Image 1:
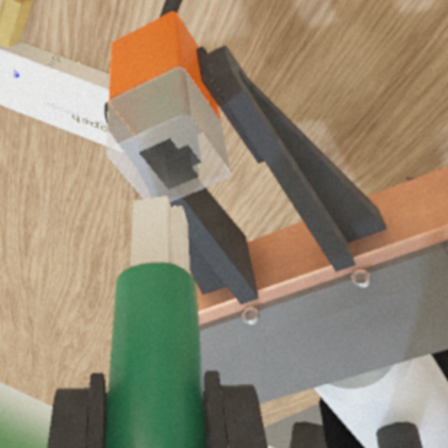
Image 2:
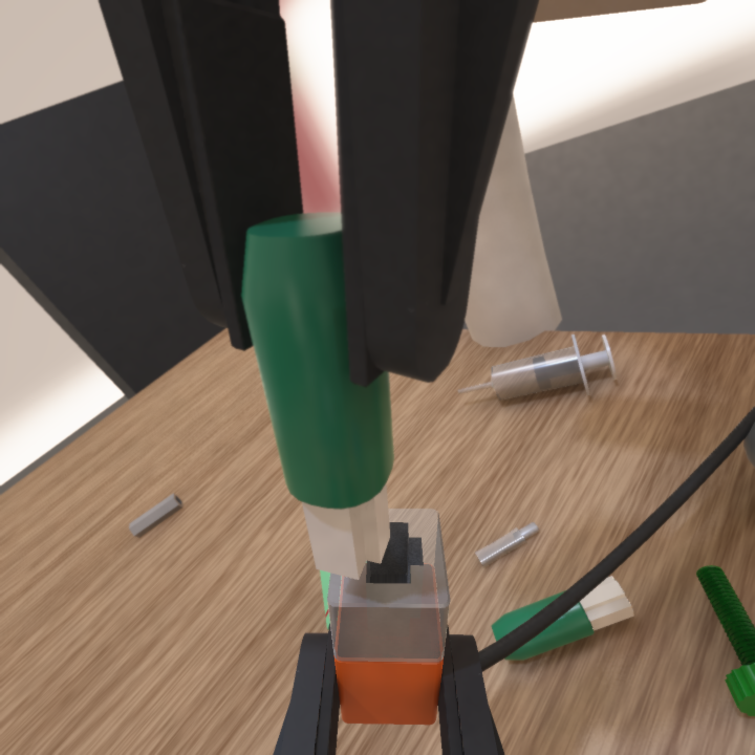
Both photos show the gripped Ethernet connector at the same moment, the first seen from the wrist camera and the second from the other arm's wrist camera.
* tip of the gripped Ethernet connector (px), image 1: (157, 217)
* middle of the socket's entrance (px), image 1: (169, 164)
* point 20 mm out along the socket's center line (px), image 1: (175, 247)
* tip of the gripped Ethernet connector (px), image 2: (351, 542)
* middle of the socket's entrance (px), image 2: (388, 550)
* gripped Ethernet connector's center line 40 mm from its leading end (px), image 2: (316, 295)
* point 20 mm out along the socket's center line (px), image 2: (388, 461)
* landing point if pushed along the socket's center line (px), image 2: (353, 573)
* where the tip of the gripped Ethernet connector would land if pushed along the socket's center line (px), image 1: (155, 188)

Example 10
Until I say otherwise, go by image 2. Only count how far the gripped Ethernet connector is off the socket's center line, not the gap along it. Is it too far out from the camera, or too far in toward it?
Too far in toward the camera, 4 mm.

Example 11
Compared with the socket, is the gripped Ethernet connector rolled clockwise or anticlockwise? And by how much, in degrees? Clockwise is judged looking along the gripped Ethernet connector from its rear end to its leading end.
clockwise, 17°

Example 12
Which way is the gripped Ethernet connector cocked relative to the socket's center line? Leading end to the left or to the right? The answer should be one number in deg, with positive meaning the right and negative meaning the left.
3

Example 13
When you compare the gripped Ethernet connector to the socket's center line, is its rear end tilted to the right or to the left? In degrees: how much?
left, 3°
